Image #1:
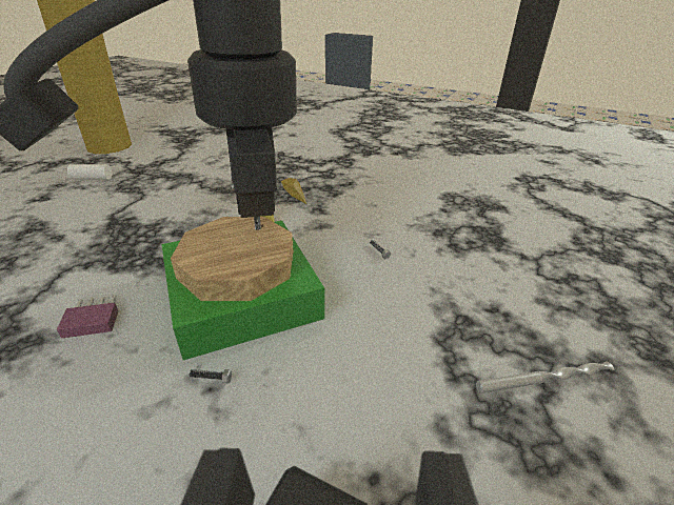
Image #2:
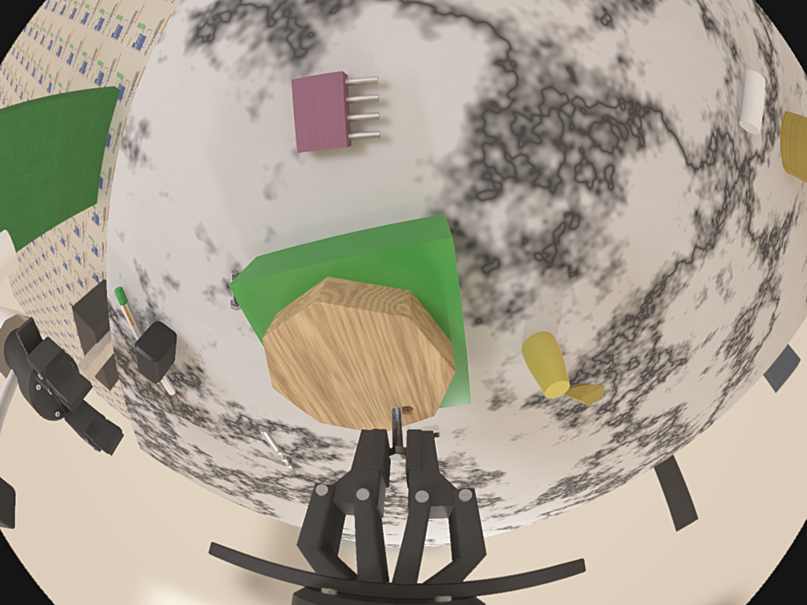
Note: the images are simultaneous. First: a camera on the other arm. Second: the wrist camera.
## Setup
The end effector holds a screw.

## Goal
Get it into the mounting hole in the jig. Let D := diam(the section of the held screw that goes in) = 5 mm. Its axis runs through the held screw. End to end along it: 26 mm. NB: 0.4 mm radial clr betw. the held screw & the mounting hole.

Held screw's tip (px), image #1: [258, 228]
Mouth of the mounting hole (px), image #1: [259, 225]
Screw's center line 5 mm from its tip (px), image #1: [257, 223]
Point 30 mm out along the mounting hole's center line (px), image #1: [255, 191]
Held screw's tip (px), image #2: [396, 409]
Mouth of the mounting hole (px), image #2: [407, 410]
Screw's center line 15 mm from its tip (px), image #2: [397, 436]
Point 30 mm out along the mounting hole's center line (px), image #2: [405, 466]
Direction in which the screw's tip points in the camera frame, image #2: [-0.03, -0.56, 0.83]
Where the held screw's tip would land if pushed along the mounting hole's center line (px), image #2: [396, 409]
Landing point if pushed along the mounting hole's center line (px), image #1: [258, 229]
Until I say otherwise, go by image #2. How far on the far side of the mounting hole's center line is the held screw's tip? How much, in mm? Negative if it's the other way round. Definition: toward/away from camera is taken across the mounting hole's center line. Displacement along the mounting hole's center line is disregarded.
-1
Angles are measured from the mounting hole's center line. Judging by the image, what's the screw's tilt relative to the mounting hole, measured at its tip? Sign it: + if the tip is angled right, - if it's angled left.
-4°
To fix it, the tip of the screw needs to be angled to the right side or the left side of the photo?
It needs to be angled to the right side.
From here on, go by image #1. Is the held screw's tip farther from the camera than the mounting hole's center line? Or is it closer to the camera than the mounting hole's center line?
Closer
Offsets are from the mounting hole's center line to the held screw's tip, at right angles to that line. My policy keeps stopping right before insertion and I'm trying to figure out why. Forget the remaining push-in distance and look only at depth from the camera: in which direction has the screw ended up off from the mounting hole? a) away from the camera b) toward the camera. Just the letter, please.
b
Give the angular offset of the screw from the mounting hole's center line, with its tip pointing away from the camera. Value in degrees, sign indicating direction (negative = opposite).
-4
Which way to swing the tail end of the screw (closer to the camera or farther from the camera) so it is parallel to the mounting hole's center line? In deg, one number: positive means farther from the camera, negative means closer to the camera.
-4
